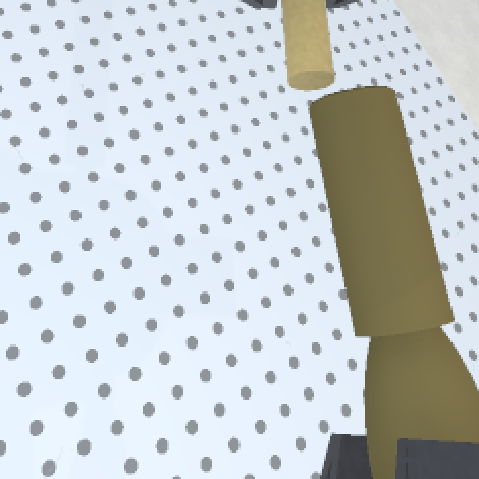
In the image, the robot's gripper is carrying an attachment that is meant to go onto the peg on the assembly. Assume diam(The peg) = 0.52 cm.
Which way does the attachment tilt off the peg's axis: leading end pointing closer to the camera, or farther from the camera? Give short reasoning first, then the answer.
If it were straight, the attachment would be seen about 68° from end-on
It's seen about 77° from end-on
Its tail end leans 77 - 68 = 9° farther from the camera, so its leading end points closer to the camera
Answer: closer

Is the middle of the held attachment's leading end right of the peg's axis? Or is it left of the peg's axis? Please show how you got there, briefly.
Leading end at (350, 98), peg at (311, 80)
Gap along the axis ≈ 1.7 mm
Pushed straight on, it lands at (349, 84)
Its miss has a component of 37.0 px right
Scale that way ≈ 9.03 px/mm
Offset = 37.0 / 9.03 = 4.1 mm
Answer: right

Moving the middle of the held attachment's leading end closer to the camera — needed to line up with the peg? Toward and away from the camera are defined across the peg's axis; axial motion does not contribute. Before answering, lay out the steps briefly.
Leading end at (350, 98), peg at (311, 80)
Gap along the axis ≈ 1.7 mm
Pushed straight on, it lands at (349, 84)
Its miss has a component of 7.2 px farther from the camera
Scale that way ≈ 3.59 px/mm
Offset = 7.2 / 3.59 = 2.0 mm
Answer: yes
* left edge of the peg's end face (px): (288, 83)
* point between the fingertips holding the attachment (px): (421, 439)
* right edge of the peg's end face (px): (335, 78)
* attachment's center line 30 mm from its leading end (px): (422, 404)
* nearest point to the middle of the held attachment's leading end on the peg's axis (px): (312, 94)
